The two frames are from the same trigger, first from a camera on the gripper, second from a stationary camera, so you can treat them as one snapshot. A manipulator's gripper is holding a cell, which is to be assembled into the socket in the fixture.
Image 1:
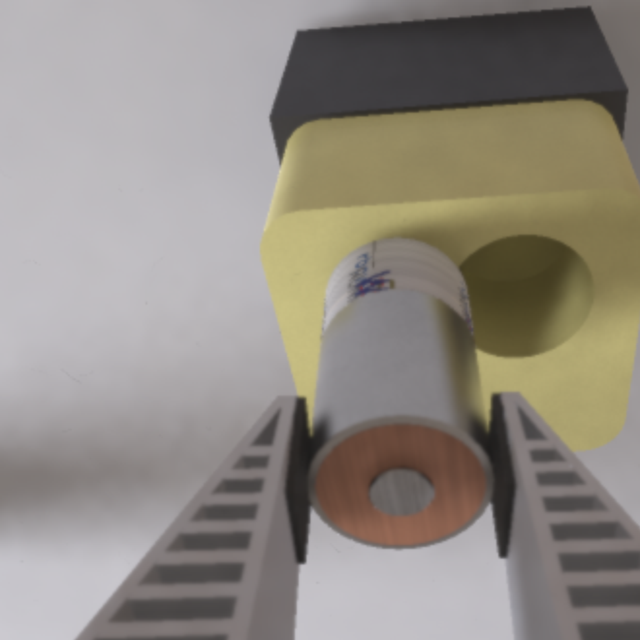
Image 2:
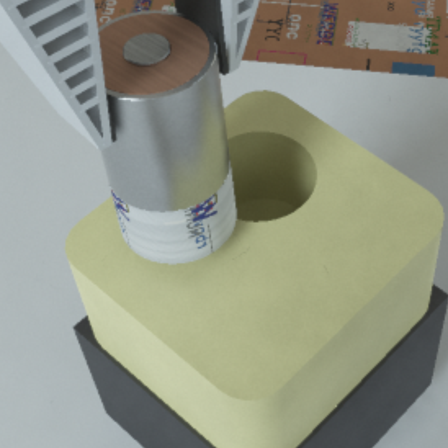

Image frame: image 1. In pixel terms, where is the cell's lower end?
[397, 302]

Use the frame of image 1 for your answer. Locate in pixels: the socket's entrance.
[520, 300]

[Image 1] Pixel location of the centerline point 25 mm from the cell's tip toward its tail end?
[398, 366]

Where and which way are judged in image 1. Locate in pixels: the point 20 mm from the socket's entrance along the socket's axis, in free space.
[528, 354]

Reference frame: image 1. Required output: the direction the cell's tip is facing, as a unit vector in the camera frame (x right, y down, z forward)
[-0.05, -0.68, 0.73]

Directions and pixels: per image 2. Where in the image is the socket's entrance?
[259, 175]

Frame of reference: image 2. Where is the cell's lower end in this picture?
[178, 219]

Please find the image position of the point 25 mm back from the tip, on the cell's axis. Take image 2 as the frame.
[167, 158]

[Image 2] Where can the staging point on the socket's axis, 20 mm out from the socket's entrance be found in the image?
[255, 130]

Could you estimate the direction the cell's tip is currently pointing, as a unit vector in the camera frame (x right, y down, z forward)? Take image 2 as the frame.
[0.01, 0.64, 0.77]

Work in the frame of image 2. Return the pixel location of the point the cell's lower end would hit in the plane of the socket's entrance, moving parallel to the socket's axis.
[180, 226]

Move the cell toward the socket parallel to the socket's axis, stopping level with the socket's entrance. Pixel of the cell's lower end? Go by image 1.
[397, 294]

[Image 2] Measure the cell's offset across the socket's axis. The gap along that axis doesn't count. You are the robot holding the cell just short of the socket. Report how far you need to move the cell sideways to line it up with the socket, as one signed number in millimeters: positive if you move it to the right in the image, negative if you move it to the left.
+24.8 mm

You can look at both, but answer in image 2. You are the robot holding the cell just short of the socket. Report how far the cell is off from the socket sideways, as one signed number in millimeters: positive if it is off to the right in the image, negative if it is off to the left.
-24.8 mm

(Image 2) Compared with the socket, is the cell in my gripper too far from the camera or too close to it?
It's too close to the camera.

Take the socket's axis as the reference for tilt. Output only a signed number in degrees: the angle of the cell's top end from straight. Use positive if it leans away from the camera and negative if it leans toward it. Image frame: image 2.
4

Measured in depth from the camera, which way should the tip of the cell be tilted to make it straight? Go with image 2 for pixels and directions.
Away from the camera
